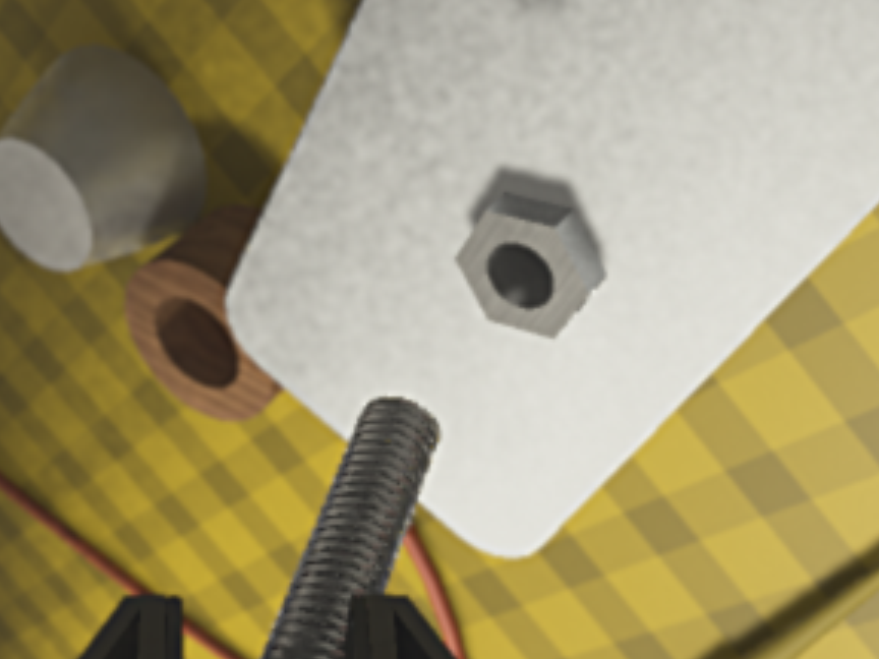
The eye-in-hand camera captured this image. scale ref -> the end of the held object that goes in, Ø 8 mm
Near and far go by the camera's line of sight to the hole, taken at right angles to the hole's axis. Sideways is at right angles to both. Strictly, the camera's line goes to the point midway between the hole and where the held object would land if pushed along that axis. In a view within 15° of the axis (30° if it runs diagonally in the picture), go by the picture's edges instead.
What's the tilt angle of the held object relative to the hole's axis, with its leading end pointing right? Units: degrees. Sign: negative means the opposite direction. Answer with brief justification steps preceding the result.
Leading end at (401, 423)
20 mm back along its center line: (336, 589)
If it were straight, that would be at (277, 551)
The difference has a component of 69.5 px right
At about 11.62 px/mm, that's 69.5 / 11.62 = 6.0 mm
Its back end leans asin(6.0 / 20) = 17° that way, so its leading end points left
=> -17
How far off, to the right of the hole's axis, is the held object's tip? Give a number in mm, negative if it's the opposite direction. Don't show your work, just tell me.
1.8
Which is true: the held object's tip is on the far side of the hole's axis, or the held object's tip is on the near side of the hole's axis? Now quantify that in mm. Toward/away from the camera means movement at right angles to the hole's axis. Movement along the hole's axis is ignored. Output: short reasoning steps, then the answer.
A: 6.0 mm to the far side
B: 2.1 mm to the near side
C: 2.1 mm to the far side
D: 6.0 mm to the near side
Leading end at (401, 423), hole at (520, 276)
Gap along the axis ≈ 31.7 mm
Pushed straight in, it lands at (561, 257)
Its miss has a component of 42.7 px to the near side
Scale that way ≈ 7.13 px/mm
Offset = 42.7 / 7.13 = 6.0 mm
=> D
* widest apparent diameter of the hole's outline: 76 px
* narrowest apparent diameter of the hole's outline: 57 px
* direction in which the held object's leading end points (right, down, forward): [0.34, -0.75, 0.57]
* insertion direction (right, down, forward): [0.60, -0.58, 0.55]
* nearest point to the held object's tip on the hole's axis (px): (359, 438)
